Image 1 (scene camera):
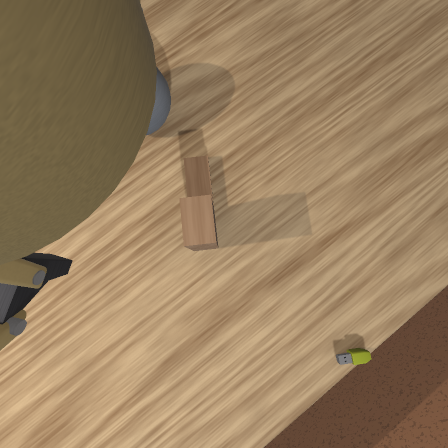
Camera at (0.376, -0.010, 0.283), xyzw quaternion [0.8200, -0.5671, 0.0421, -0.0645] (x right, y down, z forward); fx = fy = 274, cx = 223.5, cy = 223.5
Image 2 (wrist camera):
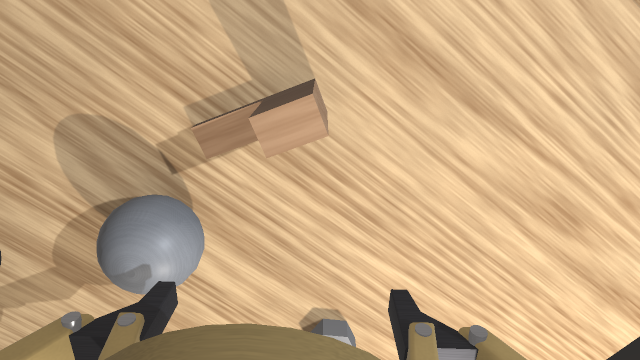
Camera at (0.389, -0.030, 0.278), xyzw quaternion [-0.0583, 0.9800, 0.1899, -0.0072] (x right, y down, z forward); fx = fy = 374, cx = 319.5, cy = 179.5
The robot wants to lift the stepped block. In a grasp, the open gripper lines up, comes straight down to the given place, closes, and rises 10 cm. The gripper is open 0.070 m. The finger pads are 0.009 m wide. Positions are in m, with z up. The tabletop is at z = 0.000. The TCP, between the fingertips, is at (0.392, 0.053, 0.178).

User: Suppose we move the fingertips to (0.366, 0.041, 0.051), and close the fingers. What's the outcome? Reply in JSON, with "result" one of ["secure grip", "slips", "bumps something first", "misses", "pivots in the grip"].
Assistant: {"result": "bumps something first"}
